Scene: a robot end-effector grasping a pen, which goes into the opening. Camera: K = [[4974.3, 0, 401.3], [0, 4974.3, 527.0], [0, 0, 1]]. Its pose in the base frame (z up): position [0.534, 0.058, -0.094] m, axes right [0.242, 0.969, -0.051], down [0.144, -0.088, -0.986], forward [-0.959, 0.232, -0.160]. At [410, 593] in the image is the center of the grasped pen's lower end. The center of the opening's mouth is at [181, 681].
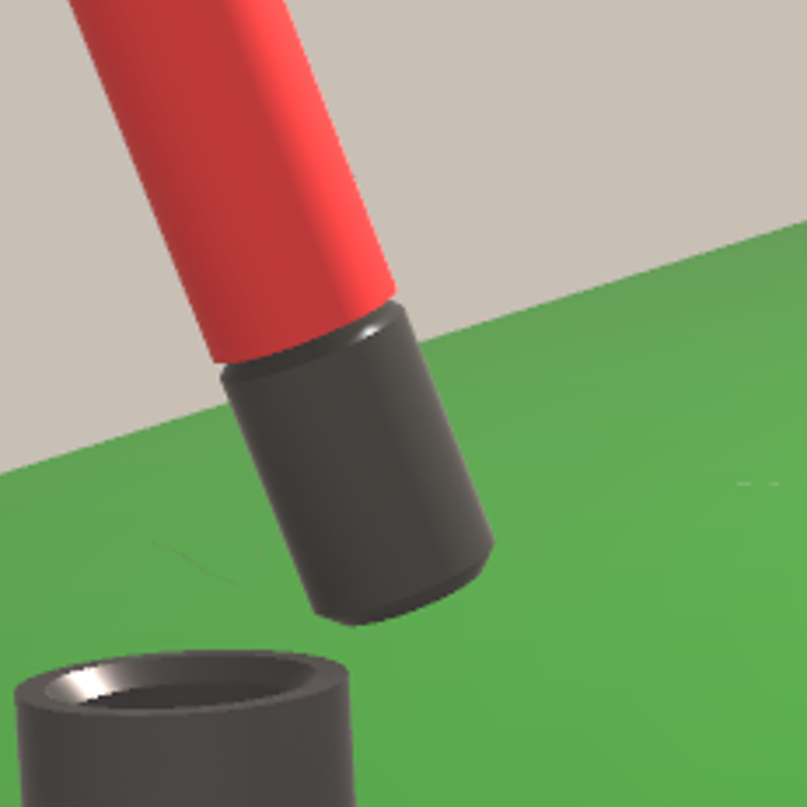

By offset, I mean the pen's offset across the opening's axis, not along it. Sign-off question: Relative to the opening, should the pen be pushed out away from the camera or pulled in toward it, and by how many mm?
In toward the camera, 6 mm
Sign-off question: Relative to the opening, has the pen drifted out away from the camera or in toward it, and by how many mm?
Out away from the camera, 6 mm
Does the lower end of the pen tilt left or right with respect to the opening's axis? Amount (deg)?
right, 18.2°
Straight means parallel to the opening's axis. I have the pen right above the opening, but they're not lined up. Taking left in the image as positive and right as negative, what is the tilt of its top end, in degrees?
18.2°
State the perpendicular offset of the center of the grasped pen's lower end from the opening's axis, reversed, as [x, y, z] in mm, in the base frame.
[3.5, -12.6, 0.0]
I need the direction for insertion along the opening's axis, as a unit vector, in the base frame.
[0.00, 0.00, -1.00]
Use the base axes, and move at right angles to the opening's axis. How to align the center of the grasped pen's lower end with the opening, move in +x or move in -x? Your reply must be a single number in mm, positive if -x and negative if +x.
-3
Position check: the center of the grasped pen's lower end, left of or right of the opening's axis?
right
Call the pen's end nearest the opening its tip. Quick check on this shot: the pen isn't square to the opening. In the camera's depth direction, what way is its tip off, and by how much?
Away from the camera, 3.3°
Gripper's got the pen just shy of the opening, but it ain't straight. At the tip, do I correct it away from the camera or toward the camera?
Toward
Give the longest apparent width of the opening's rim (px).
226 px
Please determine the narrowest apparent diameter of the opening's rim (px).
42 px
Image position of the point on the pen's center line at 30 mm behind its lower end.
[191, 38]
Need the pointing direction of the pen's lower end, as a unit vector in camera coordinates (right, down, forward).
[0.36, 0.91, 0.21]
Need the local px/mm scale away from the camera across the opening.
3.9
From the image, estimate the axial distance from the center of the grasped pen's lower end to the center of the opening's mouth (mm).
3 mm
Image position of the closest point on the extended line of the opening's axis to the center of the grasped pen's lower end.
[178, 627]
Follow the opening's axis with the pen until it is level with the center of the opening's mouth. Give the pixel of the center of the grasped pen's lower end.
[413, 645]
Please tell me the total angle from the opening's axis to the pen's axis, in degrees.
18.5°
